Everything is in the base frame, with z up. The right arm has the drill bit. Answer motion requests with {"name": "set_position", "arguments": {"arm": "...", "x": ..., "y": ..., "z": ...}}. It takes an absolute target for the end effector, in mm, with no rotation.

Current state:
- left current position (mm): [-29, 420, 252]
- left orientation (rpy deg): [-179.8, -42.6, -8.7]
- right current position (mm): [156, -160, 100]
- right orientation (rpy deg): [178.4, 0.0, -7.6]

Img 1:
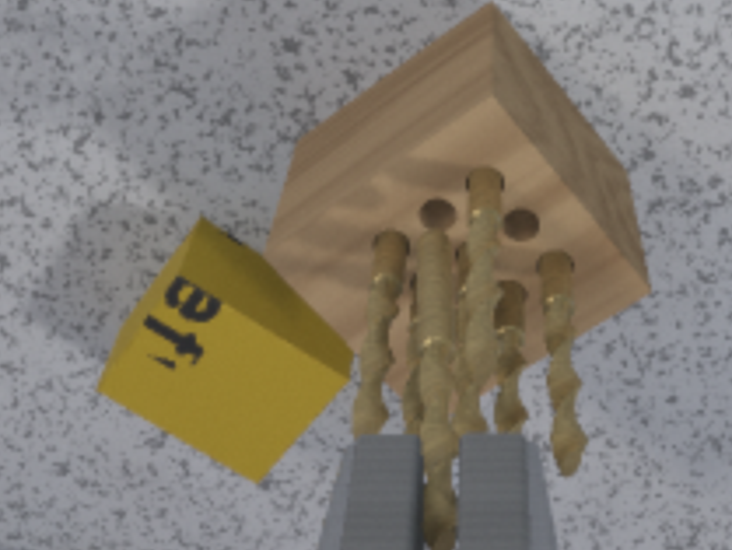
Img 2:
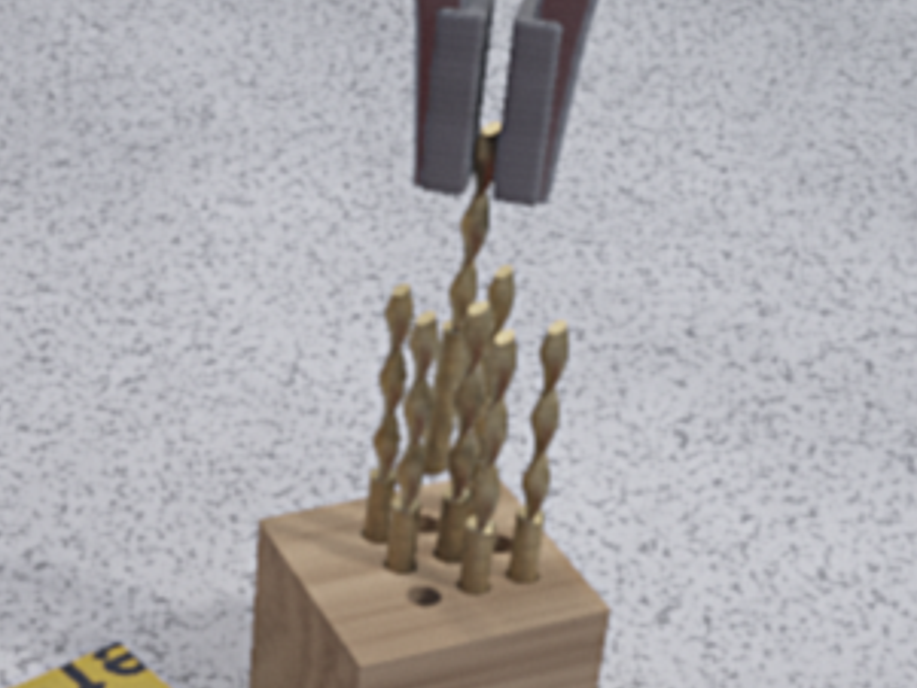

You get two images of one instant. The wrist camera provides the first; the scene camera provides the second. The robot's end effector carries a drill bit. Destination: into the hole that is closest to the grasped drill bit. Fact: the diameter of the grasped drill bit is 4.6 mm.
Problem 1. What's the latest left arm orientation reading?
[-179.8, -42.6, -8.7]
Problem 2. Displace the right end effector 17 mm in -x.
{"name": "set_position", "arguments": {"arm": "right", "x": 139, "y": -160, "z": 100}}
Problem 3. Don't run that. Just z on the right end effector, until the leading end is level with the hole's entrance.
{"name": "set_position", "arguments": {"arm": "right", "x": 156, "y": -160, "z": 90}}
